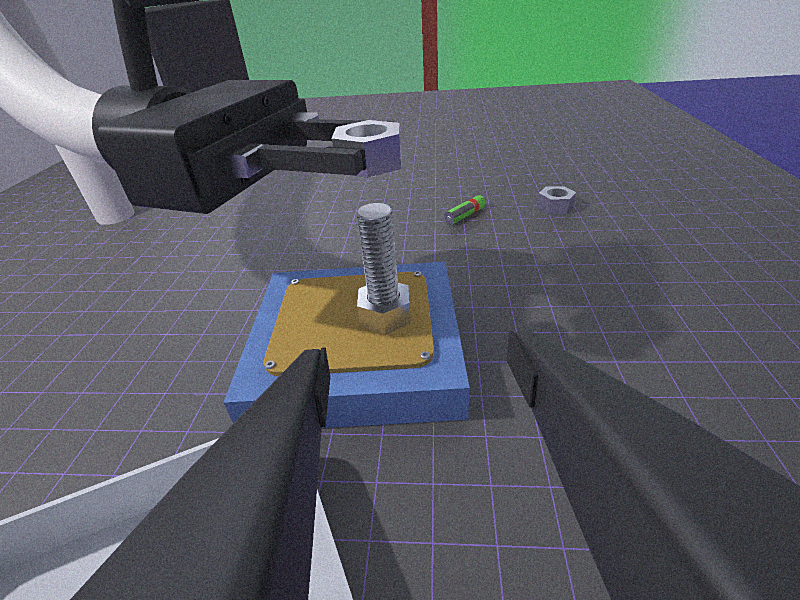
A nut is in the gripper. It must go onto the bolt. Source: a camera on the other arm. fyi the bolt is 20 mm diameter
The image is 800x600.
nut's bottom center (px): (370, 164)
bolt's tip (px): (373, 210)
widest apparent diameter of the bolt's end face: 33 px
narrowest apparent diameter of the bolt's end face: 14 px
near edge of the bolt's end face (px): (374, 217)
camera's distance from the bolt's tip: 24.8 cm
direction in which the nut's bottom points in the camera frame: [0.07, 0.80, 0.60]
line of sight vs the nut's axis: 71°
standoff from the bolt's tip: 26 mm
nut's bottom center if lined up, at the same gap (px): (368, 163)
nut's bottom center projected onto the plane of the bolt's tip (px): (375, 210)
